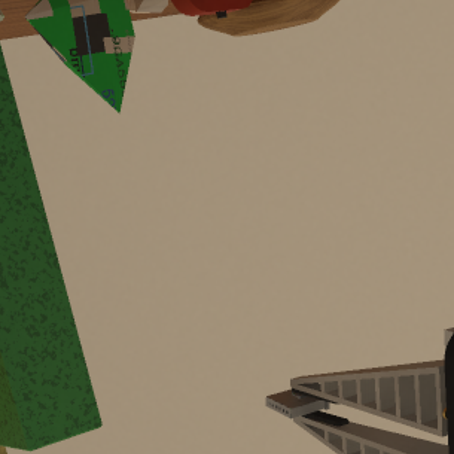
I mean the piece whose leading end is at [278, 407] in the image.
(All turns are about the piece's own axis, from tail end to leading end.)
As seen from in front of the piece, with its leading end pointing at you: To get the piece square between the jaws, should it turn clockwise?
no

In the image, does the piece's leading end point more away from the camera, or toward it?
toward
